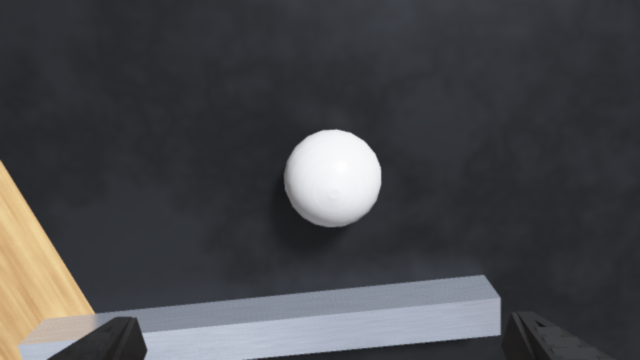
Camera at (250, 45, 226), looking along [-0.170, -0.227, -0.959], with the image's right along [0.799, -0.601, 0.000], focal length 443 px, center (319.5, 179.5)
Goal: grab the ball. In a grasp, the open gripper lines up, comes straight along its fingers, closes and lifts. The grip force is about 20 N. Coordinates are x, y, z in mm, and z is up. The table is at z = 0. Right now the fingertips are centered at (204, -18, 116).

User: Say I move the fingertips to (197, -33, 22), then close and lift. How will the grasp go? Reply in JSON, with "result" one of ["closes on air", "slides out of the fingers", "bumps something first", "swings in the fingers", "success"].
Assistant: {"result": "closes on air"}
